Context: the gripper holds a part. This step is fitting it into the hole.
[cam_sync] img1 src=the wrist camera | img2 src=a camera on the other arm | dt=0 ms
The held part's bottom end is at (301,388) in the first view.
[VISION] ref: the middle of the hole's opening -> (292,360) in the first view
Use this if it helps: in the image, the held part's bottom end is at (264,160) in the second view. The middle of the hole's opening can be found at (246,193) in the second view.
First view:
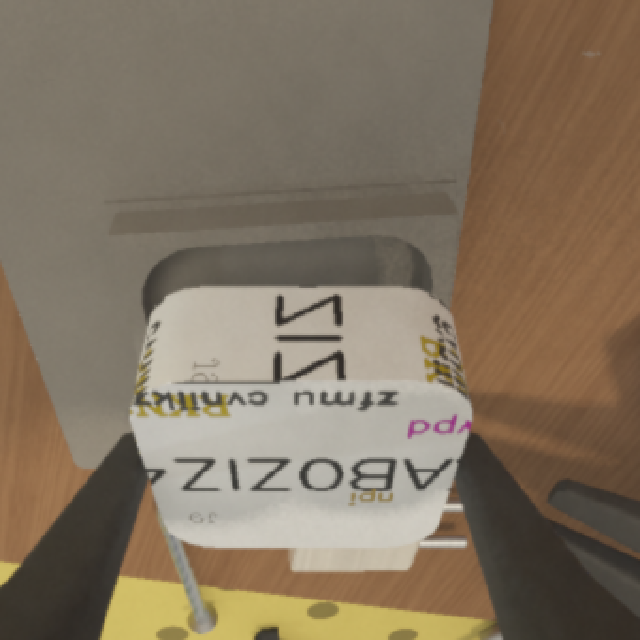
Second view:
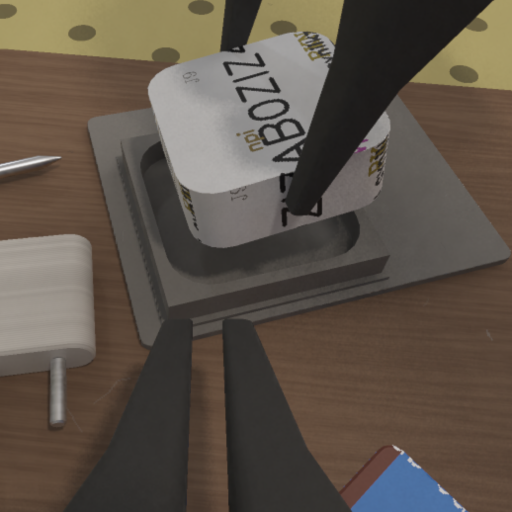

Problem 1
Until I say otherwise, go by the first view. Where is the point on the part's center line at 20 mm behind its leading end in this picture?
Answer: (301,470)
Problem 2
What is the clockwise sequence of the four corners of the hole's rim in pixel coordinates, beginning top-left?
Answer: (130,251), (439,231), (414,442), (176,461)
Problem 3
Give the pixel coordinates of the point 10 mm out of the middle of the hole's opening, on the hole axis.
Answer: (295,388)
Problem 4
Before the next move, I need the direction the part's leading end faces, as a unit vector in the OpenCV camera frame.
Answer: [0.00, -0.74, 0.67]
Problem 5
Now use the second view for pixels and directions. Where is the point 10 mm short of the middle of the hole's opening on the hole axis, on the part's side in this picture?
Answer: (249,172)
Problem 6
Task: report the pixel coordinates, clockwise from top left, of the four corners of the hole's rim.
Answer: (132,144), (299,115), (374,247), (177,293)
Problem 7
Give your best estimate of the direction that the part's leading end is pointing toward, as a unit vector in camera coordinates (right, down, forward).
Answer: [0.14, 0.60, 0.79]
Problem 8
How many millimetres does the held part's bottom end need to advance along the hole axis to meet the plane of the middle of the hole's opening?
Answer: 15 mm
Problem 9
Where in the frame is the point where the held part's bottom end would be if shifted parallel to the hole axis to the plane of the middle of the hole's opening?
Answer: (259,192)
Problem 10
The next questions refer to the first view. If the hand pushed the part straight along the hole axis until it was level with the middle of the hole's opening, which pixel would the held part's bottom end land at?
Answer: (295,345)
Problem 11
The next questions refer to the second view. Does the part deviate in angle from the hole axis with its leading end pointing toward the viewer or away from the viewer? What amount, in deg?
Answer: toward, 1 deg
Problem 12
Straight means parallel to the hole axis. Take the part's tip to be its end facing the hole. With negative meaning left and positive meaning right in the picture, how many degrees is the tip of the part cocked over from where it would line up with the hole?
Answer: 10°
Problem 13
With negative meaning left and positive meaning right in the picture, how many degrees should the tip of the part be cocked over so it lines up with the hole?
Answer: -10°
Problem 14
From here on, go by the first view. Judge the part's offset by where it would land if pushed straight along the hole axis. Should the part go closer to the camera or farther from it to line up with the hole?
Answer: Farther
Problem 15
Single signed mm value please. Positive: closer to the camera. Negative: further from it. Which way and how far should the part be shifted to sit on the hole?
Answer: -4
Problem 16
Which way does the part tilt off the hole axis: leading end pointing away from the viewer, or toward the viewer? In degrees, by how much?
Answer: toward, 9 deg
